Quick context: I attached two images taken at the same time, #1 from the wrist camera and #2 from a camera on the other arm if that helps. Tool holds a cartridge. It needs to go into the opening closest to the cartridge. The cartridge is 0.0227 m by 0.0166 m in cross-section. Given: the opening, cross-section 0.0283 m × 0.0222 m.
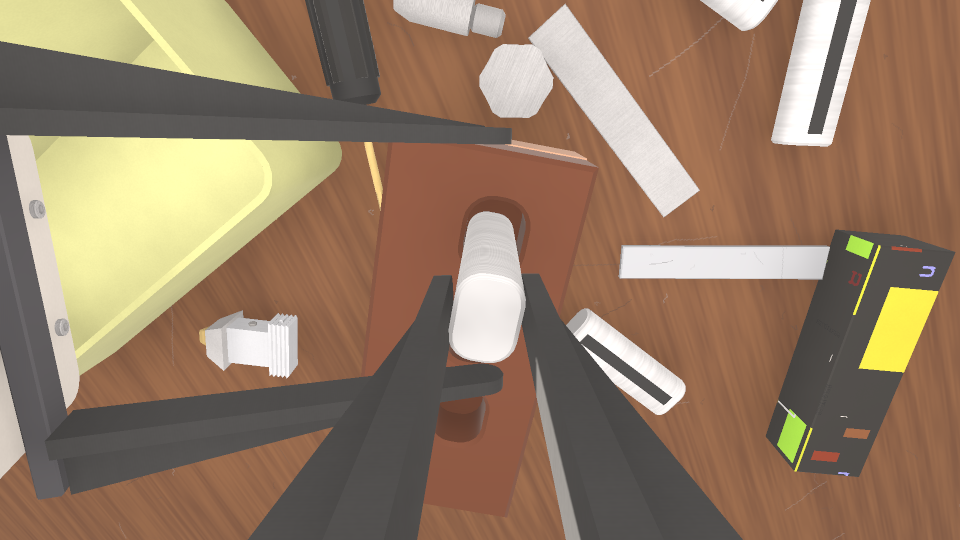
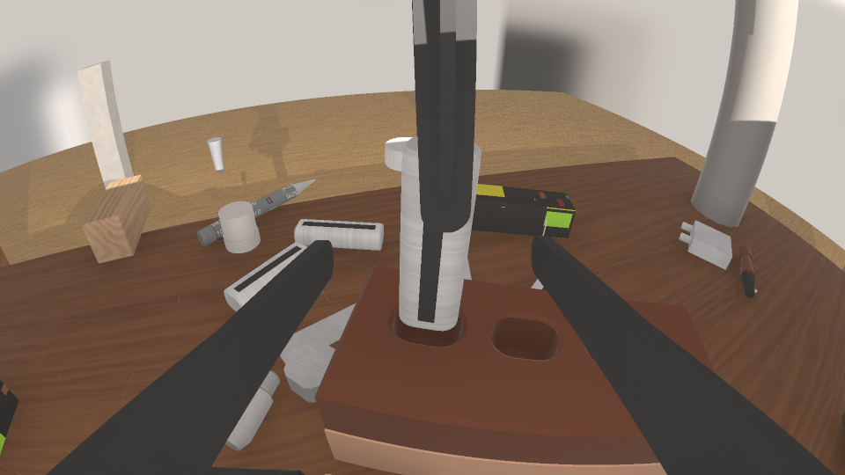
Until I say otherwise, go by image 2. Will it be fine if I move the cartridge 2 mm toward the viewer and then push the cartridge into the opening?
No. That move goes the wrong way. Move the cartridge 2 mm away from the viewer. Then push it straight in.
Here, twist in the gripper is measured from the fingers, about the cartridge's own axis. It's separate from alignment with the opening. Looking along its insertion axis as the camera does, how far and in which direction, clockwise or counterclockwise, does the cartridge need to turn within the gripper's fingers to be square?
It needs to turn 12° counterclockwise in the fingers.
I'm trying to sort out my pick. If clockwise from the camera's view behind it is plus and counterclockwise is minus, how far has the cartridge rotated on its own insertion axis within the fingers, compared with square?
12°
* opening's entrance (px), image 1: [493, 238]
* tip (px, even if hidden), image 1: [487, 242]
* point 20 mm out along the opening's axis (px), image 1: [494, 253]
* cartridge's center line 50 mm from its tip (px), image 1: [486, 292]
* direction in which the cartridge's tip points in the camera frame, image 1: [0.03, -0.33, 0.94]
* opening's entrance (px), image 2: [428, 321]
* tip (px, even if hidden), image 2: [428, 315]
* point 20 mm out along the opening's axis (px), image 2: [431, 284]
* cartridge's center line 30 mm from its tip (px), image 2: [433, 253]
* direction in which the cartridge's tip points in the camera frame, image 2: [-0.05, 0.83, 0.56]
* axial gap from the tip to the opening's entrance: 6 mm
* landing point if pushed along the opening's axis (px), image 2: [427, 325]
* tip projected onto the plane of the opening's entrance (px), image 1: [488, 237]
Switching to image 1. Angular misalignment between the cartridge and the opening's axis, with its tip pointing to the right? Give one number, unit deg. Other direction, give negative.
0
